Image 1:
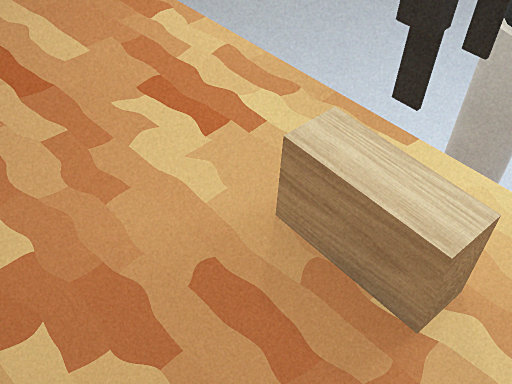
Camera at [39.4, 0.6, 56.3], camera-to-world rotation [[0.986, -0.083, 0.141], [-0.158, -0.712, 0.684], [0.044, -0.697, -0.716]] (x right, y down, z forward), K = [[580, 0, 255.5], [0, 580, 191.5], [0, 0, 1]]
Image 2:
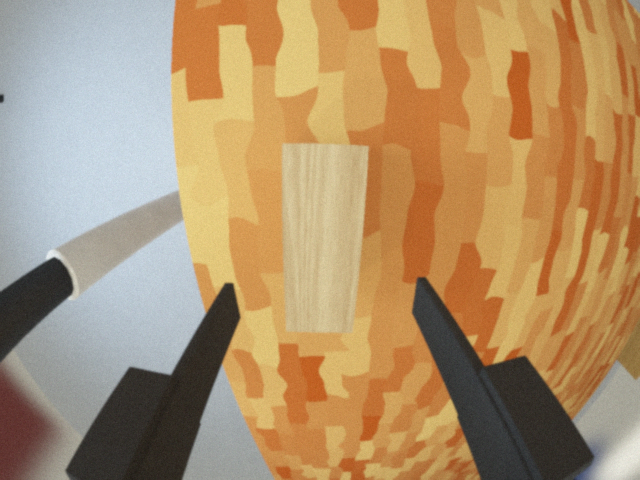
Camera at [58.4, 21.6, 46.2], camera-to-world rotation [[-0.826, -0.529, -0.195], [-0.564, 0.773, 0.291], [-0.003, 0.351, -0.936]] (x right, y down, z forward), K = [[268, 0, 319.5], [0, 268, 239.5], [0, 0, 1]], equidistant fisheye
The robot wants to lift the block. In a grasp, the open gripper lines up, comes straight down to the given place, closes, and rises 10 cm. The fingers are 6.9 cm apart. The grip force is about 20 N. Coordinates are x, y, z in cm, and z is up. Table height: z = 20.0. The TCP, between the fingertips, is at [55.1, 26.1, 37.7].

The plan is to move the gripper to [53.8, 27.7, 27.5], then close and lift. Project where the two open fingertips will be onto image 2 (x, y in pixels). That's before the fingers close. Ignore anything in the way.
[280, 248] and [370, 246]

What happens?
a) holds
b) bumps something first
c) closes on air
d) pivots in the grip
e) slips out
a

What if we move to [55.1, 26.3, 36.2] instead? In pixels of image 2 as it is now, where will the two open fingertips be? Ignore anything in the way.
[244, 285] and [401, 280]

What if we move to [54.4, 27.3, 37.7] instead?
[240, 326] and [406, 321]

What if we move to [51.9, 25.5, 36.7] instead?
[314, 312] and [460, 302]

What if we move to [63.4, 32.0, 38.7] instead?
[61, 295] and [154, 307]
